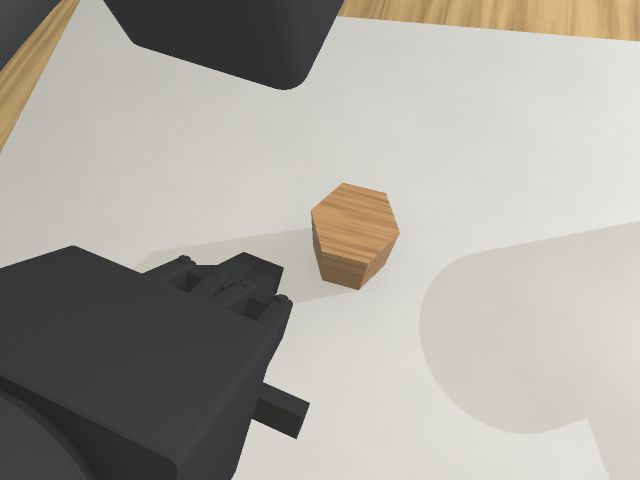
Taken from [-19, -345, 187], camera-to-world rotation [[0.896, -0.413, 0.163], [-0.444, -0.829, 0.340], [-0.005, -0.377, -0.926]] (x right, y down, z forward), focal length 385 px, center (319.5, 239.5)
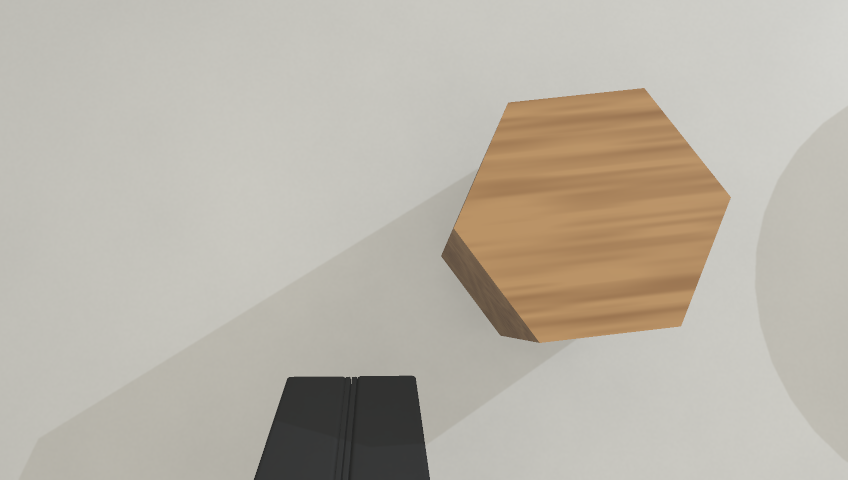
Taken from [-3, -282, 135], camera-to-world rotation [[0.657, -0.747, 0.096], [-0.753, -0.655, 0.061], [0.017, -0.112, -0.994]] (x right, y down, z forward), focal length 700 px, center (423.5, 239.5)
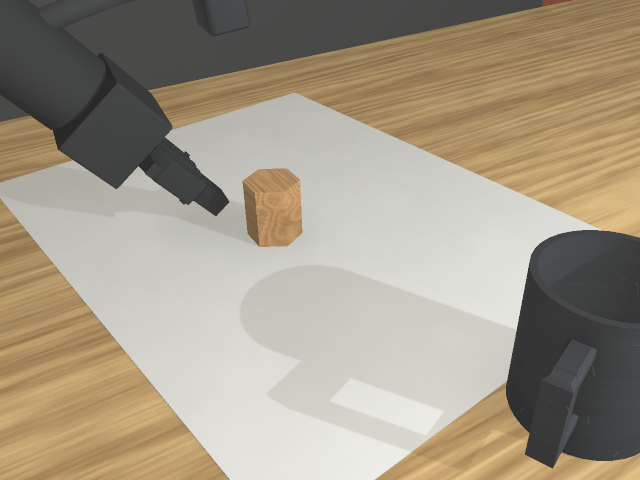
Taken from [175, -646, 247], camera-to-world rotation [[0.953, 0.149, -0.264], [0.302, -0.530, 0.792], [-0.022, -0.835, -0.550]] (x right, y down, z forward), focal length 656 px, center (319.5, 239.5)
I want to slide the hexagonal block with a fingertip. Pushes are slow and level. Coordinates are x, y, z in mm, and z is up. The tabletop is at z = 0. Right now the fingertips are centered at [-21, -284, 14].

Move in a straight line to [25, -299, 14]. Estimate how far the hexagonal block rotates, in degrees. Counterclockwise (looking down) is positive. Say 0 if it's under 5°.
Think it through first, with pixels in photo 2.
The push goes from [353, 407] to [589, 262].
In photo 2, it goes mostly right.
The center of mass is at [560, 231]. Projected to the push's height, it's at [552, 236].
The push's line passes below the center of mass.
Pushing right, below the center of mass, turns it counterclockwise.
Answer: 54

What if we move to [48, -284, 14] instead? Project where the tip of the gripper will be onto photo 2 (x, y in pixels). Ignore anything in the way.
[608, 111]

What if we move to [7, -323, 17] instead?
[637, 434]

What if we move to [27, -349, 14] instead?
[826, 449]
